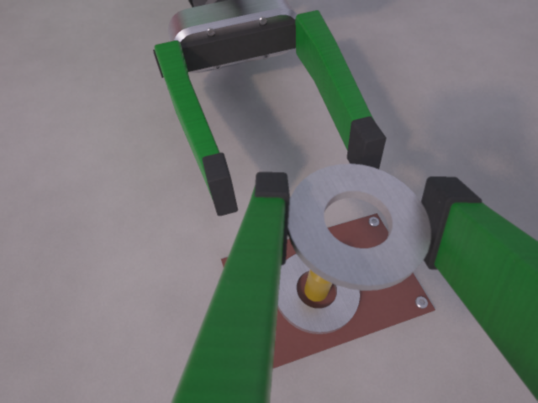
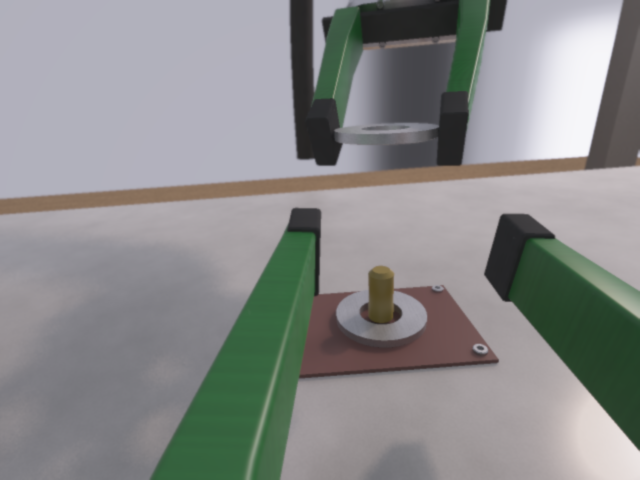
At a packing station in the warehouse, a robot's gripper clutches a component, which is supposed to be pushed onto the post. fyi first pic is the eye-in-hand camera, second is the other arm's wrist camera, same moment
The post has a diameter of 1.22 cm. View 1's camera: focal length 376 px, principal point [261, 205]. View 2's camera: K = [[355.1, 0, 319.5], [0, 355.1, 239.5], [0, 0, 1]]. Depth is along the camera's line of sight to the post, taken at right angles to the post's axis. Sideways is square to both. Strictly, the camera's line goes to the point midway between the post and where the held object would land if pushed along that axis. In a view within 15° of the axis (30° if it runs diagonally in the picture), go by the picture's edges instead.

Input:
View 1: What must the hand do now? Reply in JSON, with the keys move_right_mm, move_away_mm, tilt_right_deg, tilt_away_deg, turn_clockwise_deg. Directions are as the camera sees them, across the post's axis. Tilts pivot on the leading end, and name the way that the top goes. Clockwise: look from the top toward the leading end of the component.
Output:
{"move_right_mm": -4.9, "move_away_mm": 10.1, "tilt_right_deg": 0, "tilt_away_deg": 0, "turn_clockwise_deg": 0}
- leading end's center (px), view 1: [355, 225]
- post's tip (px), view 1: [323, 269]
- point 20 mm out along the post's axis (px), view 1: [330, 249]
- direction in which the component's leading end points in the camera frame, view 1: [-0.01, 0.56, 0.83]
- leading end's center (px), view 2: [385, 137]
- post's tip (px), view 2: [381, 269]
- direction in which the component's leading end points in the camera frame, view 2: [0.05, 0.92, 0.38]
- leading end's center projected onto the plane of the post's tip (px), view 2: [383, 259]
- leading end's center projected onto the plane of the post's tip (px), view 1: [326, 292]
